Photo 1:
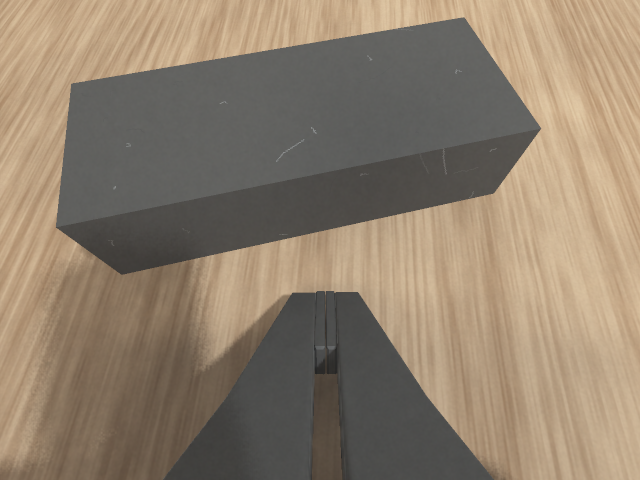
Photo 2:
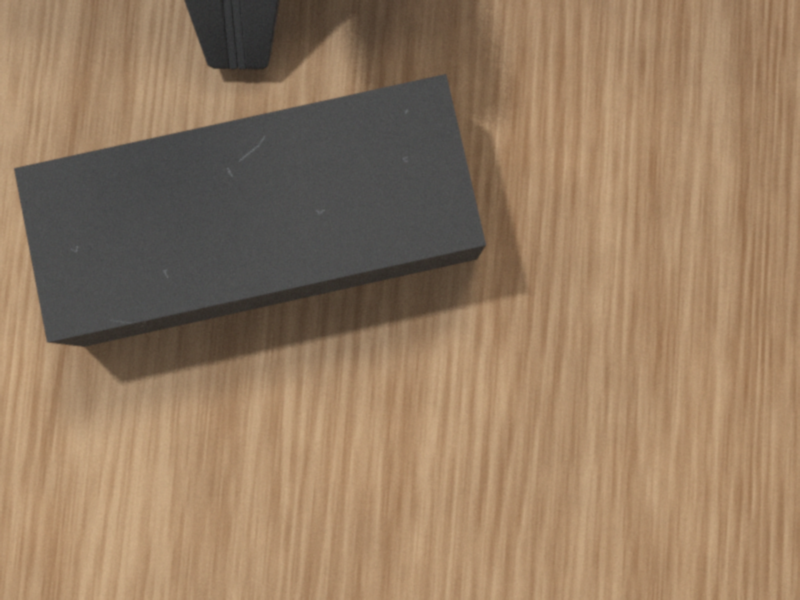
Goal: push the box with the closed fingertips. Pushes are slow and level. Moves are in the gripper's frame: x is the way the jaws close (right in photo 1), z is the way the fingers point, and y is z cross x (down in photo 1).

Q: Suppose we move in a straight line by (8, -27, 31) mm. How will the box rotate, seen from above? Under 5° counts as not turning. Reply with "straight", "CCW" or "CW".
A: CCW

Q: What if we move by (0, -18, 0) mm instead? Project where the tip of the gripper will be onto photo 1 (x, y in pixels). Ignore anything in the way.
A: (324, 240)

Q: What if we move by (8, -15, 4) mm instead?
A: (354, 242)
